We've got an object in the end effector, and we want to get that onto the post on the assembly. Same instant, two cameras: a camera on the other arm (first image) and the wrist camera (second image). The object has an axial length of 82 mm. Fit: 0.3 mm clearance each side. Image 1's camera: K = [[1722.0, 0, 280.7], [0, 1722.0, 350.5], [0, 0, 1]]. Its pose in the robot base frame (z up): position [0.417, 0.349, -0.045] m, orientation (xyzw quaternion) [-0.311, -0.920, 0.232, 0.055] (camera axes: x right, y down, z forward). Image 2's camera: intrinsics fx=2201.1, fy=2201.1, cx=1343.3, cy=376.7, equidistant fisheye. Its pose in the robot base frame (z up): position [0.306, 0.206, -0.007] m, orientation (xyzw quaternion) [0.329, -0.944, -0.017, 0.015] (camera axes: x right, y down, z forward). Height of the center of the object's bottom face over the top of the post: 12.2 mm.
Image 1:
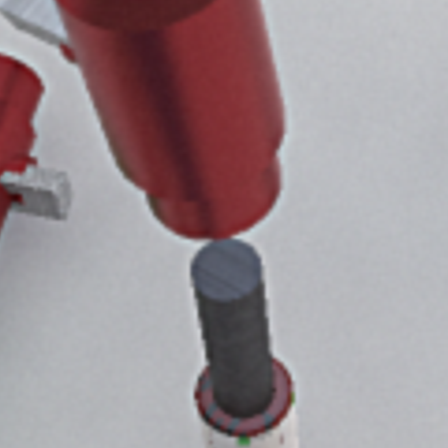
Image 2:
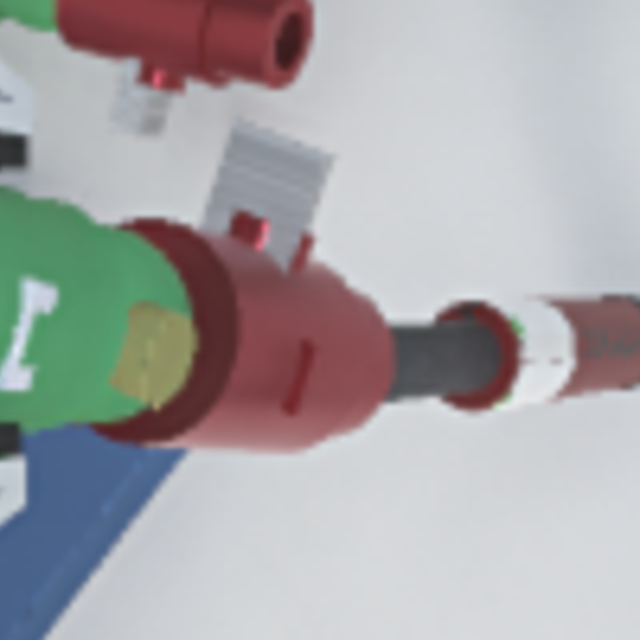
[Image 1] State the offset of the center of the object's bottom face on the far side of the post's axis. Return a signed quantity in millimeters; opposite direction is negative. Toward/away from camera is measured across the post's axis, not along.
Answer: 2.7
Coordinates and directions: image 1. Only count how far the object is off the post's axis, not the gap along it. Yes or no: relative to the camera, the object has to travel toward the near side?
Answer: Yes
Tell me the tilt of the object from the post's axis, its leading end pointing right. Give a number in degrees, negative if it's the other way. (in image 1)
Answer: 5
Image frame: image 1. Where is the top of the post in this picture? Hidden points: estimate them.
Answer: (226,268)
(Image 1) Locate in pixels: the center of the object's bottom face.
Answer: (214,184)
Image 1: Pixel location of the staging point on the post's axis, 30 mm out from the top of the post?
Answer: (202,102)
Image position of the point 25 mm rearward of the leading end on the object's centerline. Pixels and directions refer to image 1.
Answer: (166,22)
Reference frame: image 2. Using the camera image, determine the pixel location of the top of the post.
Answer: (357,366)
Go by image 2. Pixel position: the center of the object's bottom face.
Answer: (326,360)
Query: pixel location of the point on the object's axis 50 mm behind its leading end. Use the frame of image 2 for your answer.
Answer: (34,314)
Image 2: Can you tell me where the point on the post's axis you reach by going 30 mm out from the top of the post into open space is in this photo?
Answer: (211,380)
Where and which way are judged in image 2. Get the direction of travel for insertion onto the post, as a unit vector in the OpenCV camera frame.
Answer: [-0.02, -0.04, 1.00]
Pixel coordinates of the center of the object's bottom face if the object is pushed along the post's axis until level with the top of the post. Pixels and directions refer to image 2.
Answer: (380,355)
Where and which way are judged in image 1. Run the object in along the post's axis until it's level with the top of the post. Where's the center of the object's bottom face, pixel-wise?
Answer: (223,247)
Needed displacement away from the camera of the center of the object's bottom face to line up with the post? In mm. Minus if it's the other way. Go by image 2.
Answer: 2.6
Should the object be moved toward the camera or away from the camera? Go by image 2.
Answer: away from the camera
